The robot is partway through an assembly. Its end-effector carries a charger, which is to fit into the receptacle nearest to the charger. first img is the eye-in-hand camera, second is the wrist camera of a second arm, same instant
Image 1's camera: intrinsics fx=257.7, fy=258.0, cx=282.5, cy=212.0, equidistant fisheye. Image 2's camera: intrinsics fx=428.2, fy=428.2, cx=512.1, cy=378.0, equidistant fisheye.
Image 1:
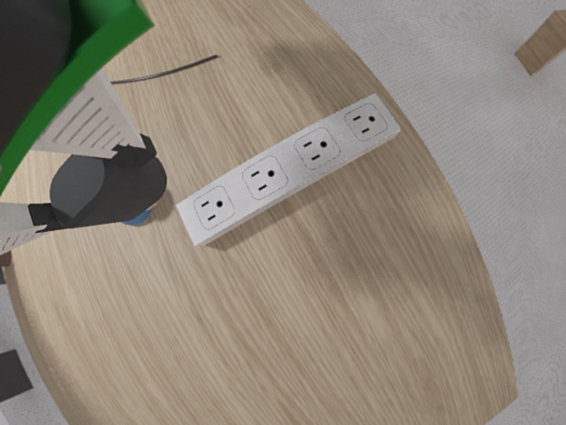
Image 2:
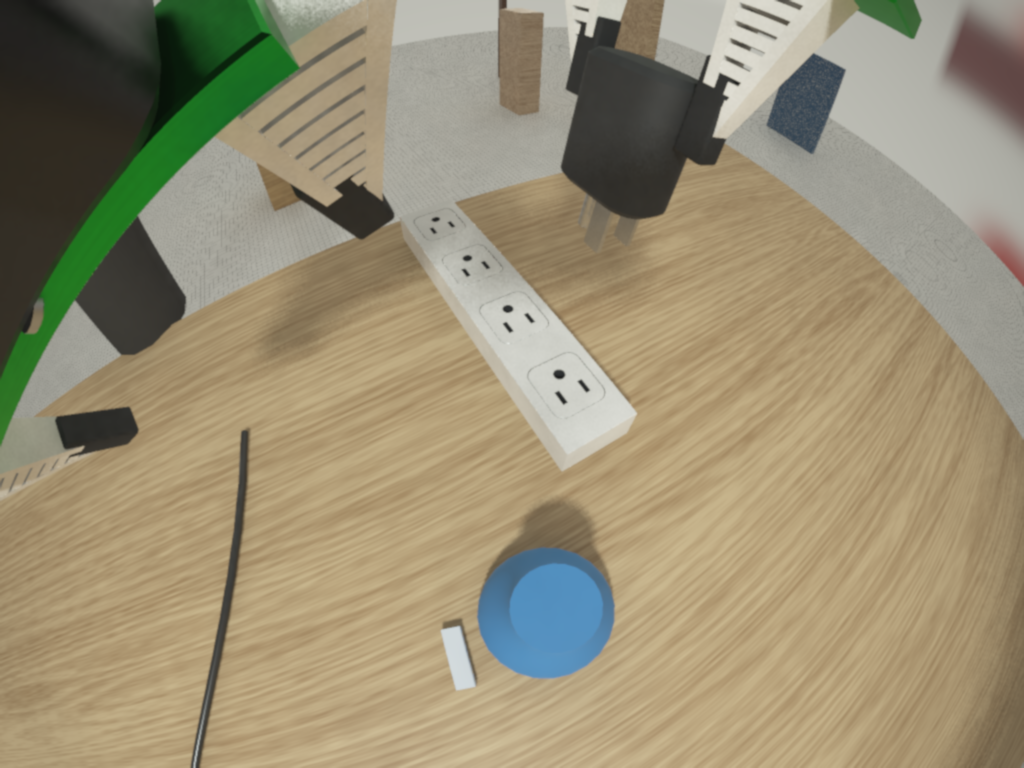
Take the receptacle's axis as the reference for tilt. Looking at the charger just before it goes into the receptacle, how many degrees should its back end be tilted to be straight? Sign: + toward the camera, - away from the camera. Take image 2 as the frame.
+6°
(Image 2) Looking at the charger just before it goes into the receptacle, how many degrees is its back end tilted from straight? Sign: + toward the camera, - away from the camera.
-6°
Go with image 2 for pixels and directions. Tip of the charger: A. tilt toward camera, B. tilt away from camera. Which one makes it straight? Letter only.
B
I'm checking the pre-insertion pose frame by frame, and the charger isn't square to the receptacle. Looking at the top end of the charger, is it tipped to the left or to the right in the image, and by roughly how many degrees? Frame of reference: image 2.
To the right, about 7°
